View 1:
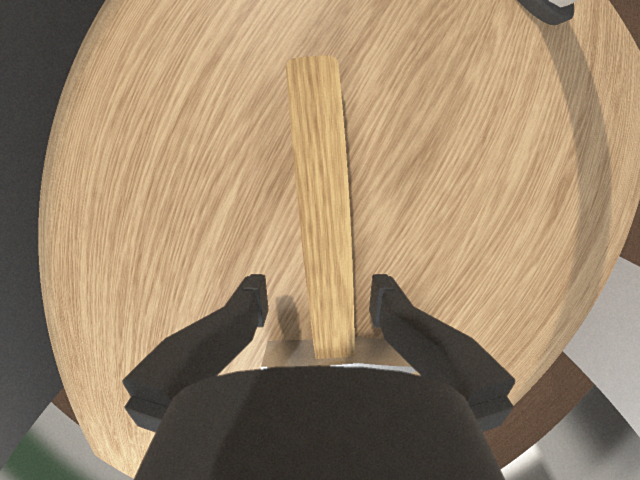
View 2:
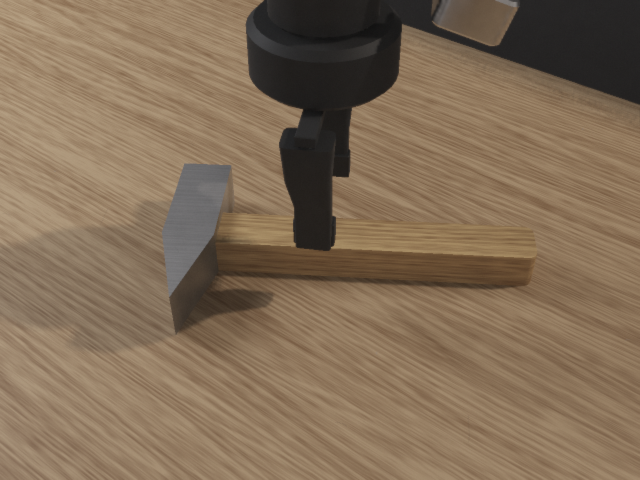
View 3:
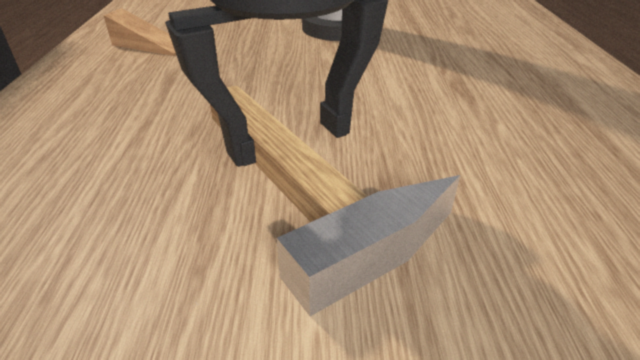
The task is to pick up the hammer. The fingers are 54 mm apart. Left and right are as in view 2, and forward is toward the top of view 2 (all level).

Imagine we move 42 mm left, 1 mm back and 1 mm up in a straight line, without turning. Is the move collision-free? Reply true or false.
true
